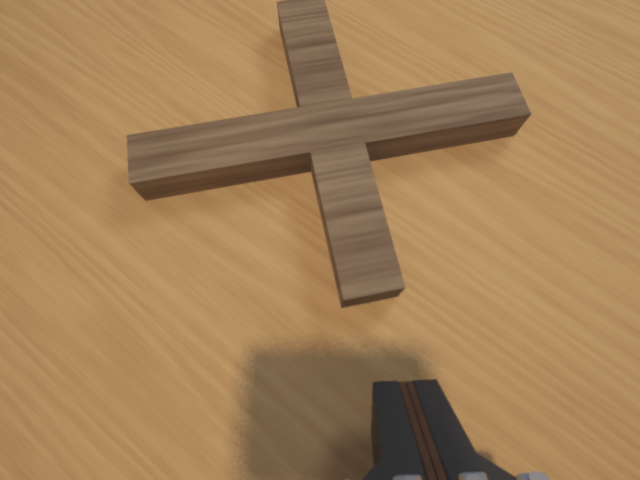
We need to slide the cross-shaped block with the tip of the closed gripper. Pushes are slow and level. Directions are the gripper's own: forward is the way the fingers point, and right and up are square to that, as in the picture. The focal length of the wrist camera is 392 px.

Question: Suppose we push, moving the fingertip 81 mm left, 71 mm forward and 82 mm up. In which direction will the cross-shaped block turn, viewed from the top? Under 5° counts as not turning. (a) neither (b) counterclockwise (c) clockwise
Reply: c

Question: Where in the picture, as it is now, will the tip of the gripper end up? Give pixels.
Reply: (185, 140)

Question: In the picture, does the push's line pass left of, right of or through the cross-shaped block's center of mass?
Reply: Left of it

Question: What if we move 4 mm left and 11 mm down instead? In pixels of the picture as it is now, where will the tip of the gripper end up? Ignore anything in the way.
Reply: (389, 433)

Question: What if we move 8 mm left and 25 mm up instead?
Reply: (382, 345)

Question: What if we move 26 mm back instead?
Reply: (426, 479)

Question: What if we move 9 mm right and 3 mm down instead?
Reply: (430, 412)
